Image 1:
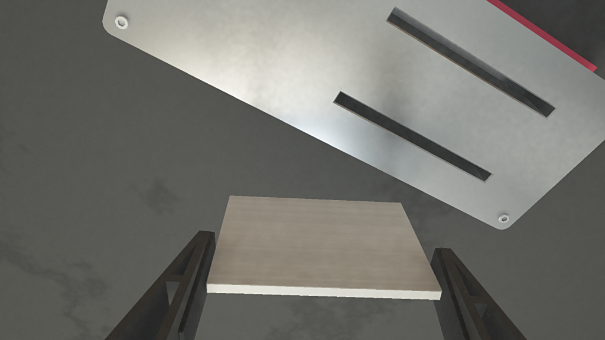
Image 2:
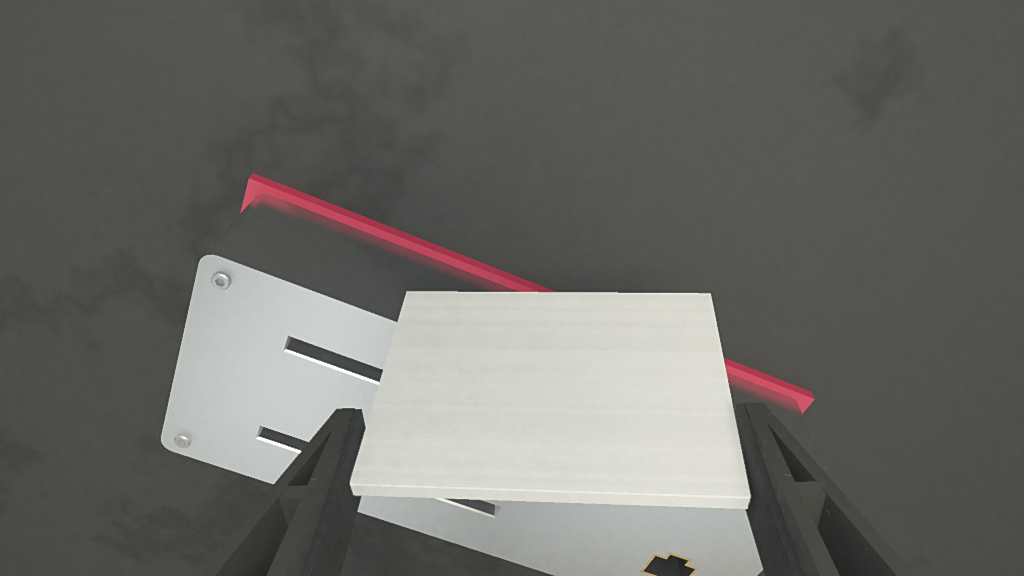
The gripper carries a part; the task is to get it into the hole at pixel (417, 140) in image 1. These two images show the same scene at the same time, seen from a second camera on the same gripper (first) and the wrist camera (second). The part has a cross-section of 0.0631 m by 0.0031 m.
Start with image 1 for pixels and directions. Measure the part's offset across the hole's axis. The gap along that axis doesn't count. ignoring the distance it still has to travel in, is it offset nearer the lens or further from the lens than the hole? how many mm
further from the lens, 16.8 mm
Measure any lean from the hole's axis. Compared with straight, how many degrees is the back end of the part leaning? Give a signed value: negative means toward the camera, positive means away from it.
-8°
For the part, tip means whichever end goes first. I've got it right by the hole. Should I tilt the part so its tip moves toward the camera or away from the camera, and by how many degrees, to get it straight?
Tip toward the camera, 8°
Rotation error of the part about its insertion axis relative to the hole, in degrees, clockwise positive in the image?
-26
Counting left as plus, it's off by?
39.0 mm
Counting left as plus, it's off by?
39.0 mm
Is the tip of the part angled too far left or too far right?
Too far left
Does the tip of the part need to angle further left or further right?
Further right
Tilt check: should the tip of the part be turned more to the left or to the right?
right
